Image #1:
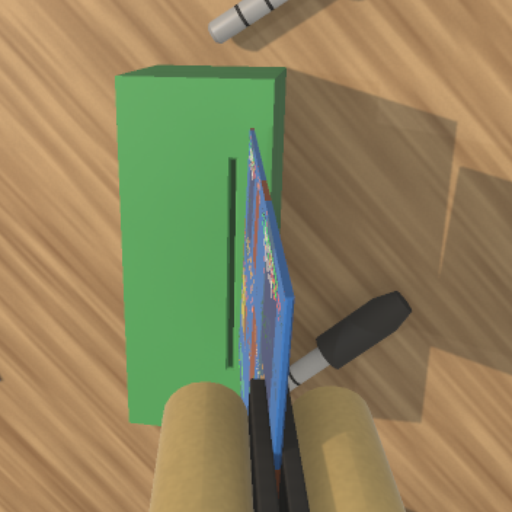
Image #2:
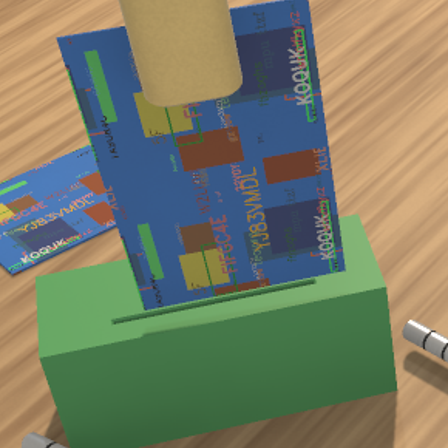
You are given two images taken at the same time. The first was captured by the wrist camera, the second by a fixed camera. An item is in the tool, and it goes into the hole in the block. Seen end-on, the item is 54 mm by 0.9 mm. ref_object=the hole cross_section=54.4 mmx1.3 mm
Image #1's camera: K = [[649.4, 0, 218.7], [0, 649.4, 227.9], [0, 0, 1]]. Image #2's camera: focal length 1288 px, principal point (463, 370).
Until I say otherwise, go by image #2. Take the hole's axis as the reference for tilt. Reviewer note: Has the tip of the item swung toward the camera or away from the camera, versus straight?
The tip has swung 9° away from the camera.
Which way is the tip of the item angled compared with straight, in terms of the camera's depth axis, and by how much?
Away from the camera, 9°
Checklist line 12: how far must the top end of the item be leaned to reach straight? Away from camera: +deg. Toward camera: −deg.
9°
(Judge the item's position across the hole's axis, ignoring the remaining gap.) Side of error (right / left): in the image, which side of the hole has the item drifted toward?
Right
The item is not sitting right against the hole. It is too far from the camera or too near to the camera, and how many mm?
Too near to the camera, by 3.8 mm.
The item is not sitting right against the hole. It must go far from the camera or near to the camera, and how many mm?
Far from the camera, by 3.8 mm.
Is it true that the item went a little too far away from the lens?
No
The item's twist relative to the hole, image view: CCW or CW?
CW
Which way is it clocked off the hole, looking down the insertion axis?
Clockwise
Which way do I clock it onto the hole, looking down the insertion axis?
Counterclockwise
